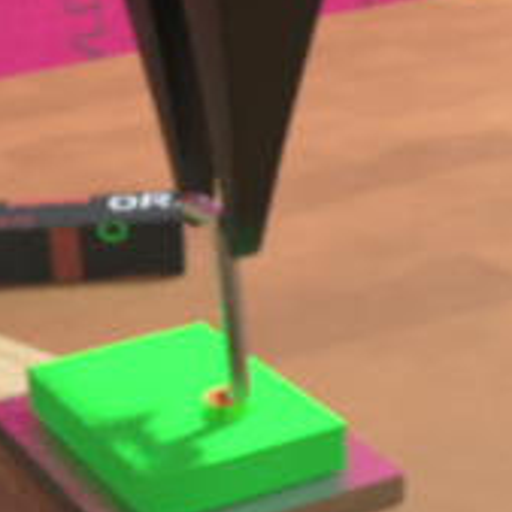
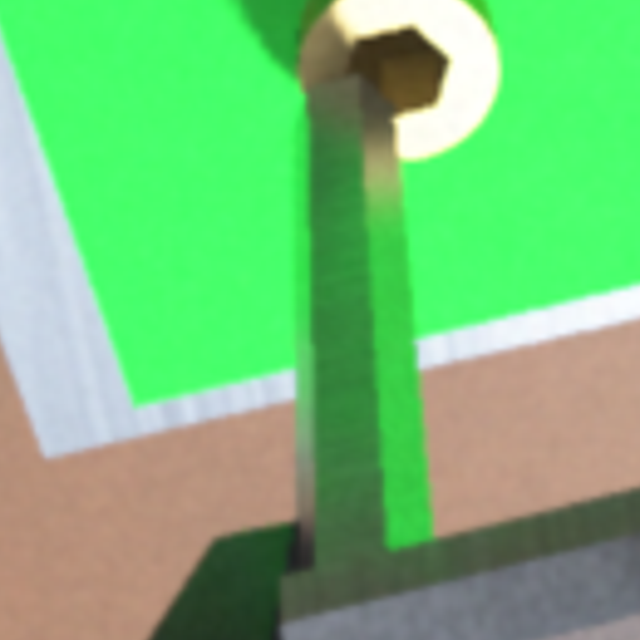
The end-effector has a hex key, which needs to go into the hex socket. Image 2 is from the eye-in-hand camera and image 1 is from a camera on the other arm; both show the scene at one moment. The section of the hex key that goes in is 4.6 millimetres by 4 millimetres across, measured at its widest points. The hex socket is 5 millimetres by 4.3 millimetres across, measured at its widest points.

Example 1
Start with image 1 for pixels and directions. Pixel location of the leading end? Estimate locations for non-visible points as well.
(240, 398)

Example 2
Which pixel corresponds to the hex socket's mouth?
(226, 395)

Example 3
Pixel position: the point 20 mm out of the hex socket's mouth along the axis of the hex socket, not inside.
(220, 295)

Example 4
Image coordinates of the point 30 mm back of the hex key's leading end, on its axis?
(224, 243)

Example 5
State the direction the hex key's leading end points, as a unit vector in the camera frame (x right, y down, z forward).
[0.09, 0.90, 0.44]

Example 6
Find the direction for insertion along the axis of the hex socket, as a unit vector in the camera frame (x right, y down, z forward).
[0.05, 0.89, 0.45]

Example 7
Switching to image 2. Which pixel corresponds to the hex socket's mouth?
(397, 72)

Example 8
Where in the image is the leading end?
(343, 117)

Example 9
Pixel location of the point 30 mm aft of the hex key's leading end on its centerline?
(364, 543)

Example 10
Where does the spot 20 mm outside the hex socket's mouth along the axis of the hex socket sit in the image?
(406, 337)

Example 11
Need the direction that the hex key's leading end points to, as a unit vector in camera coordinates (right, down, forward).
[-0.09, -0.34, 0.94]

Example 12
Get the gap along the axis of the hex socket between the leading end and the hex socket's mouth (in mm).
0.2 mm

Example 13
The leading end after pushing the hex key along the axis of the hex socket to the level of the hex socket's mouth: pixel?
(343, 114)

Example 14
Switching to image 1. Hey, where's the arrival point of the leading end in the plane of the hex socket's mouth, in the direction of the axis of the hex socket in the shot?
(240, 399)

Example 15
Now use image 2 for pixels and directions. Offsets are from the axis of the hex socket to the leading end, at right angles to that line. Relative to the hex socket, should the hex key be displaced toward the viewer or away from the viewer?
Toward the viewer

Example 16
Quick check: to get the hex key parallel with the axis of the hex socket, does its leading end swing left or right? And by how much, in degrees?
right, 1°

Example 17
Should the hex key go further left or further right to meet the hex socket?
right

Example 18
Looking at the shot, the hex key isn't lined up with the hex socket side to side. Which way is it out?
Left

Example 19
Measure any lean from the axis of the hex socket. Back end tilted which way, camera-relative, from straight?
Toward the camera.

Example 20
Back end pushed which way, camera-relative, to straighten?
Away from the camera.

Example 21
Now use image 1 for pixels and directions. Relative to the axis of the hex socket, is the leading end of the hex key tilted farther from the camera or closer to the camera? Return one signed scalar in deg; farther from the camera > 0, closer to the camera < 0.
-1
